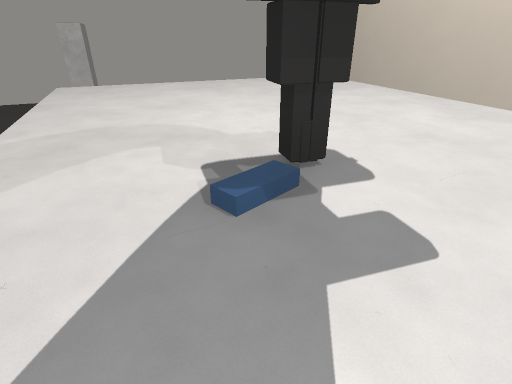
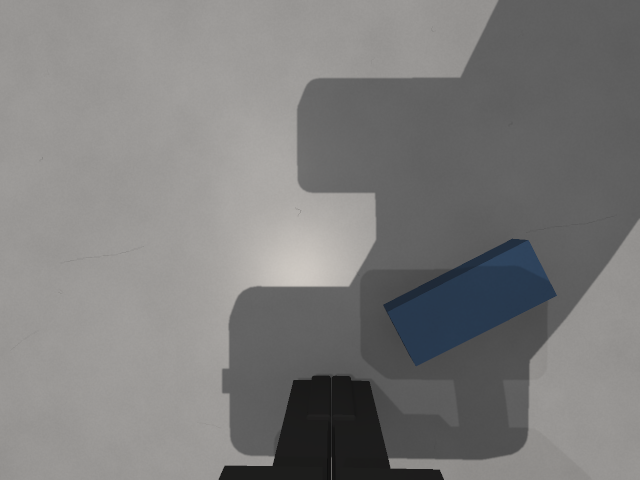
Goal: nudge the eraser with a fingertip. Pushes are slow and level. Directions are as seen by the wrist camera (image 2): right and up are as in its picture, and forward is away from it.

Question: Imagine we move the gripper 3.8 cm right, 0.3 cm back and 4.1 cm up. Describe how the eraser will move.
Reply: It slides, and turns clockwise by about 15° (seen from above).

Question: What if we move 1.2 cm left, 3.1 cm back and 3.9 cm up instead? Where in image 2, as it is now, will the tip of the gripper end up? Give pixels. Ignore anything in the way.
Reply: [295, 327]
